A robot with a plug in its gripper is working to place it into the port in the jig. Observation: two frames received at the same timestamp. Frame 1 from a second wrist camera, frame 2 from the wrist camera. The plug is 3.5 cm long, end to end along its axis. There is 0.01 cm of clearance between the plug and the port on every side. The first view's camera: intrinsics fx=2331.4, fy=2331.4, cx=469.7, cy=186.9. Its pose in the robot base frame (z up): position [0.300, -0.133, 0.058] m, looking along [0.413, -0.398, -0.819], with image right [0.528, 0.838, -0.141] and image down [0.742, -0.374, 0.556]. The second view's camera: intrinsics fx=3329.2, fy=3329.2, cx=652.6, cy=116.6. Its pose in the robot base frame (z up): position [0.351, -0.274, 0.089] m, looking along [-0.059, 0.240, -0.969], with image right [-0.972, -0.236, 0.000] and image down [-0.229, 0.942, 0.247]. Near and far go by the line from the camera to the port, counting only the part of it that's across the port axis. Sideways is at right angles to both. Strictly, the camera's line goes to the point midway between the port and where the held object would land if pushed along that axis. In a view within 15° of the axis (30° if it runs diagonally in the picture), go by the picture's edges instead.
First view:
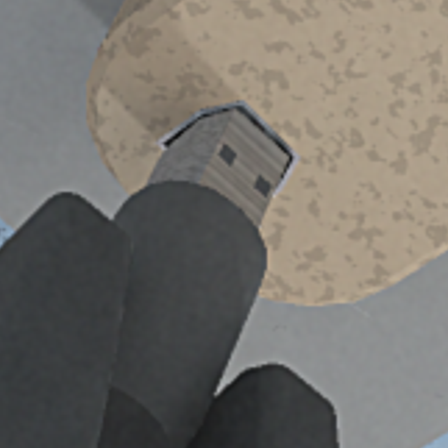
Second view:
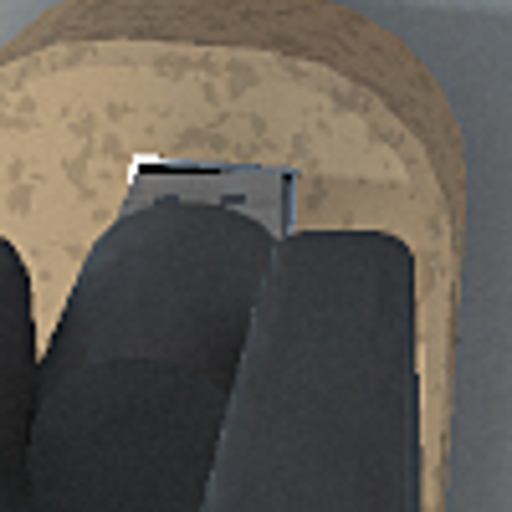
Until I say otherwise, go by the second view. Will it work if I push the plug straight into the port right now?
Not yet. Turn the plug 5 degrees clockwise, as seen from its rear end. Then push it straight in.
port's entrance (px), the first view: [234, 155]
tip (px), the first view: [232, 157]
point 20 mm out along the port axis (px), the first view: [169, 312]
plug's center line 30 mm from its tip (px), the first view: [119, 394]
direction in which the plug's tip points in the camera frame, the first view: [0.16, -0.53, 0.83]
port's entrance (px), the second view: [212, 235]
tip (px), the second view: [211, 235]
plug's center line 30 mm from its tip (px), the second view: [151, 422]
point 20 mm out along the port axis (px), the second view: [159, 349]
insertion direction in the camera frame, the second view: [0.00, -0.25, 0.97]
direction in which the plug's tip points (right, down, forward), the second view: [-0.04, -0.25, 0.97]
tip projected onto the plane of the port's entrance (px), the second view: [212, 234]
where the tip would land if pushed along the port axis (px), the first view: [233, 155]
